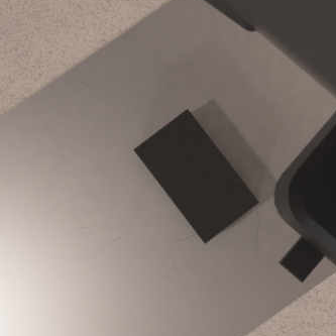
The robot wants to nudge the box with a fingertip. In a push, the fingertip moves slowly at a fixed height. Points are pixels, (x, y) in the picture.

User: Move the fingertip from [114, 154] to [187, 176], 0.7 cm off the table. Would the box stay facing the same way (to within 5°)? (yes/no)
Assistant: no
